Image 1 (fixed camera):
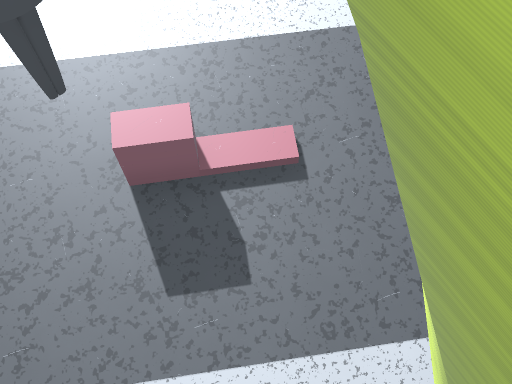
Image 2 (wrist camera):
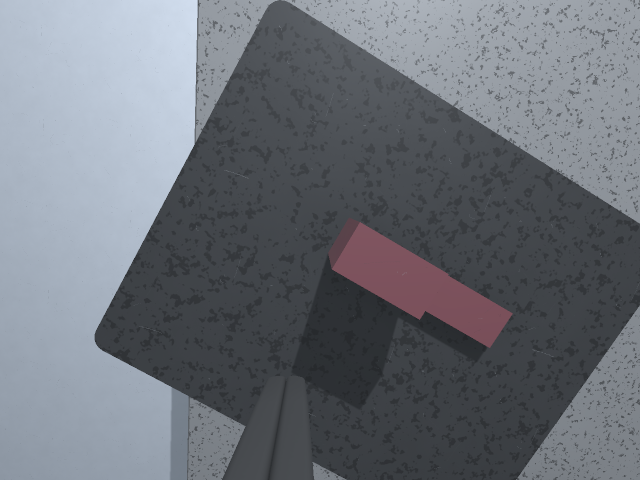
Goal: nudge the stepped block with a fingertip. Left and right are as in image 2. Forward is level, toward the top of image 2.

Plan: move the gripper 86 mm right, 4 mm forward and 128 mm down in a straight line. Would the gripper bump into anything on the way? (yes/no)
yes
